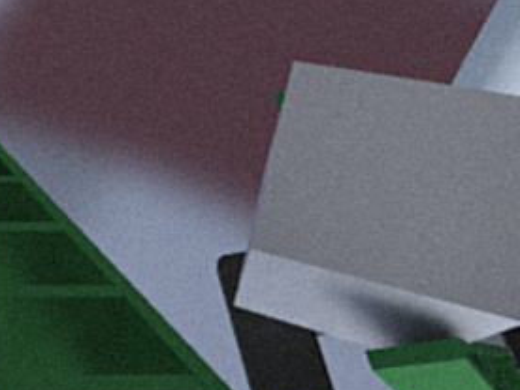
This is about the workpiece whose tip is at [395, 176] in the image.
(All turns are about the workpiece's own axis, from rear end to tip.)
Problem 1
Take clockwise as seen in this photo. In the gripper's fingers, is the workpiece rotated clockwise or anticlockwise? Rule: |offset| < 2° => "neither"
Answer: Clockwise

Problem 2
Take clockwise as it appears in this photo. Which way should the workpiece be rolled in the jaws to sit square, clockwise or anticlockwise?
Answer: Anticlockwise

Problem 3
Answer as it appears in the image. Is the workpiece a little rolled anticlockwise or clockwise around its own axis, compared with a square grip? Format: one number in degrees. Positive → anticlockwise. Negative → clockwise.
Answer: -27

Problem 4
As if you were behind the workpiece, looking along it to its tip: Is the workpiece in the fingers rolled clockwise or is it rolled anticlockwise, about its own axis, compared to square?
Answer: Anticlockwise
